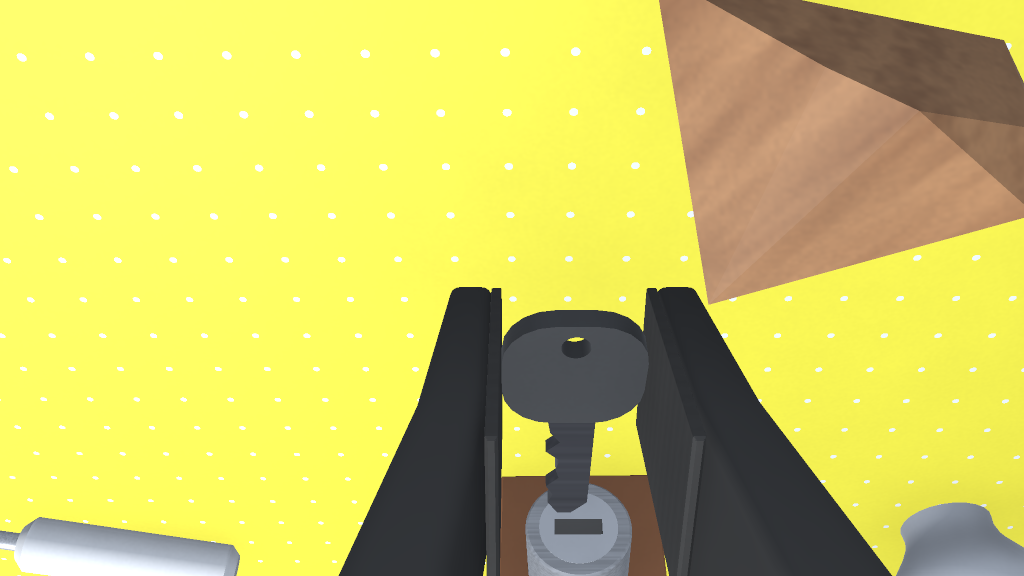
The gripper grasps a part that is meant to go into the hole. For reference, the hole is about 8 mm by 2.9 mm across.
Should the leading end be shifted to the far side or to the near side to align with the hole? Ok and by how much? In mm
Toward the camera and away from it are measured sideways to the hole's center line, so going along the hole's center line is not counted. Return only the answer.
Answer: 0.9 mm to the near side
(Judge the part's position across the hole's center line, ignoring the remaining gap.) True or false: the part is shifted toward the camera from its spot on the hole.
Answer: False
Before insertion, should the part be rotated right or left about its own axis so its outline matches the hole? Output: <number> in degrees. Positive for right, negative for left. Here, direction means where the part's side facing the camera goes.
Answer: -1.2
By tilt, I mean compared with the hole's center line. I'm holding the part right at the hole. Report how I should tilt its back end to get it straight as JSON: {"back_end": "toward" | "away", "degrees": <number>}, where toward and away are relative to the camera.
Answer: {"back_end": "toward", "degrees": 1.9}
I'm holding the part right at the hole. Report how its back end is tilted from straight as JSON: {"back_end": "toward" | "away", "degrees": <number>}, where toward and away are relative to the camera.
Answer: {"back_end": "away", "degrees": 1.9}
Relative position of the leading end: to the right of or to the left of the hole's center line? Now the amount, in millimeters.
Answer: 2.5 mm left
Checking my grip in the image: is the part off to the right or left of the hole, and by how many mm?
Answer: Left, 2.5 mm
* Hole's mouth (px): (578, 526)
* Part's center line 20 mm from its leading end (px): (568, 432)
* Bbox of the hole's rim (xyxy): [554, 518, 602, 534]
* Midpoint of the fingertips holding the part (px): (571, 358)
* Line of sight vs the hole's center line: 29.7 degrees
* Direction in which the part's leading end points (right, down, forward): [0.00, 0.73, 0.68]
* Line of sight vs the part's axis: 32.8 degrees
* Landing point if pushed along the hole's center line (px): (563, 521)
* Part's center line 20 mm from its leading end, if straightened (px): (562, 435)
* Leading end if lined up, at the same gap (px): (578, 511)
